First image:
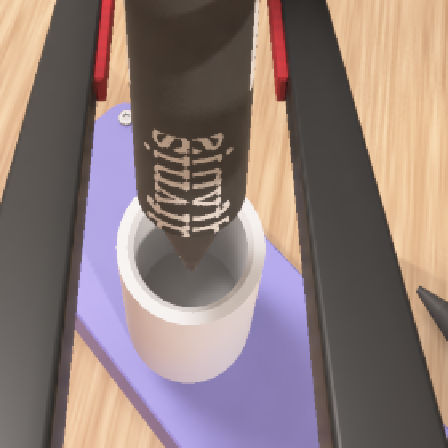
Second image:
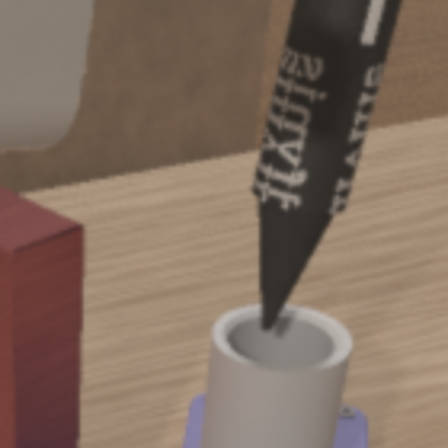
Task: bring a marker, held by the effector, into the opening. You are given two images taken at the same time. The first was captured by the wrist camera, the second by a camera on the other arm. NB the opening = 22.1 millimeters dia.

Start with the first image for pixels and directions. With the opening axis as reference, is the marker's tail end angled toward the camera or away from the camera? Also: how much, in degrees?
Away, 10°

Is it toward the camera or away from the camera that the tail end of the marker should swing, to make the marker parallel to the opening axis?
Toward

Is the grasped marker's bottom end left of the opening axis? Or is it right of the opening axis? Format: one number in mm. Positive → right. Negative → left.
0.2

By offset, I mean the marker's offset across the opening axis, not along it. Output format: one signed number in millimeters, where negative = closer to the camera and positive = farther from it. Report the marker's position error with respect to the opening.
-5.1

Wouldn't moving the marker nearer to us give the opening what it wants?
No

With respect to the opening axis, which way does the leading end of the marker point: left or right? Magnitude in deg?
Right, 1°

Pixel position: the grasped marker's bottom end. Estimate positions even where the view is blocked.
(191, 266)

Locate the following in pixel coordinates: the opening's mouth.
(190, 244)

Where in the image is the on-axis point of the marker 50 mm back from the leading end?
(191, 99)

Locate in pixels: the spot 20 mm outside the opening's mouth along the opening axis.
(192, 204)

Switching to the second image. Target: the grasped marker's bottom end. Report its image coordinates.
(265, 329)

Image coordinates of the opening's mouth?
(281, 336)

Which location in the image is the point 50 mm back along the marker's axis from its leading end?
(330, 72)

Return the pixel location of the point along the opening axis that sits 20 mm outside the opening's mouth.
(294, 246)

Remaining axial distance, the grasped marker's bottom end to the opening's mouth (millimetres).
3.3 mm

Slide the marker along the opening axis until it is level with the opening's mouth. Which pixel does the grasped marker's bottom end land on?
(263, 344)

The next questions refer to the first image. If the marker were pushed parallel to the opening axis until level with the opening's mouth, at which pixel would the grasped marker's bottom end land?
(191, 272)

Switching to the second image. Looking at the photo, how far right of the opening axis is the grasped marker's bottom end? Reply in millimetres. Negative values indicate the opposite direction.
-3.4

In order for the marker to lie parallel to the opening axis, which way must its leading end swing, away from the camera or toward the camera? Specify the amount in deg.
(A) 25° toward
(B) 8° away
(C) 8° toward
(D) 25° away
B

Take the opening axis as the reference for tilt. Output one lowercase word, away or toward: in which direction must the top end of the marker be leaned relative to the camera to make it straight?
toward
